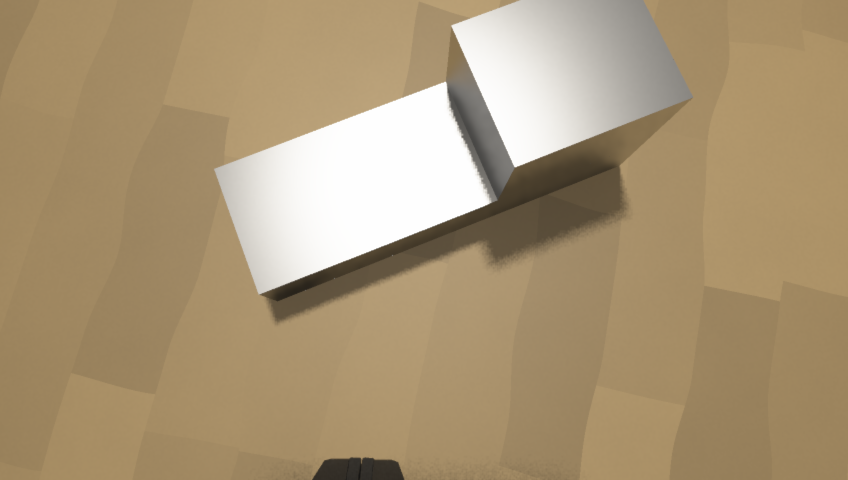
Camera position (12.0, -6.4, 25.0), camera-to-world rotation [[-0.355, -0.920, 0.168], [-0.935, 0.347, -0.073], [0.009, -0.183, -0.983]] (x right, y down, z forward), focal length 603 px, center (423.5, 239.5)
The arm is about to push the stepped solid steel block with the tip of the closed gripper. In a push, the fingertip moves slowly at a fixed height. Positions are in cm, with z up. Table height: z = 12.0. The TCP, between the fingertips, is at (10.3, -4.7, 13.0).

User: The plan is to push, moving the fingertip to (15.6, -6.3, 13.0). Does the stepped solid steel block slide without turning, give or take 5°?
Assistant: No

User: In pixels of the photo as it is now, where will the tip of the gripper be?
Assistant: (347, 186)

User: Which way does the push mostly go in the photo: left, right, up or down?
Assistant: up
